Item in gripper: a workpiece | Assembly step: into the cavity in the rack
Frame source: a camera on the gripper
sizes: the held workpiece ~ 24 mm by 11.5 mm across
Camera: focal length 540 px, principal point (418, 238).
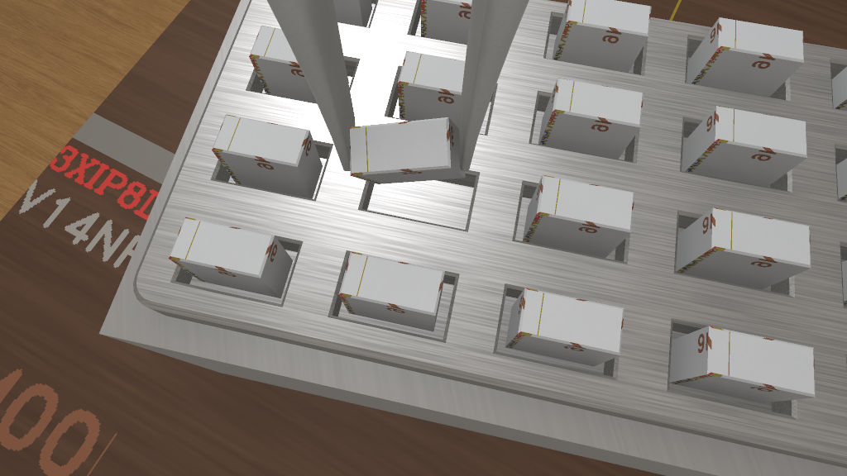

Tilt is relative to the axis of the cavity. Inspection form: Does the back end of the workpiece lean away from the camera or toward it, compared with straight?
The back end leans 20° toward the camera.
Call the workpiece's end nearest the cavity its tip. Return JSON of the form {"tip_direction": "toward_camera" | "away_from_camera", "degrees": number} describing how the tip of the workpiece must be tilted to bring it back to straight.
{"tip_direction": "toward_camera", "degrees": 20}
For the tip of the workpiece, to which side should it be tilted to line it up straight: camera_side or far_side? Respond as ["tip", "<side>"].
["tip", "camera_side"]
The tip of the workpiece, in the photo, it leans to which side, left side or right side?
right
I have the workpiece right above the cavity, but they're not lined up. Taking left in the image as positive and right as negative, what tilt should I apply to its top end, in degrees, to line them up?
-14°
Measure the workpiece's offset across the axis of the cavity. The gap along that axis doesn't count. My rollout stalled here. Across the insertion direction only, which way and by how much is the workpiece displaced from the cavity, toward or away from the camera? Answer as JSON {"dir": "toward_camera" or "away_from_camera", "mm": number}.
{"dir": "away_from_camera", "mm": 3.8}
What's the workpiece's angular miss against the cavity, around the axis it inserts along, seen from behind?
12 degrees counterclockwise
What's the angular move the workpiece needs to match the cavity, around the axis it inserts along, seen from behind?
12 degrees clockwise
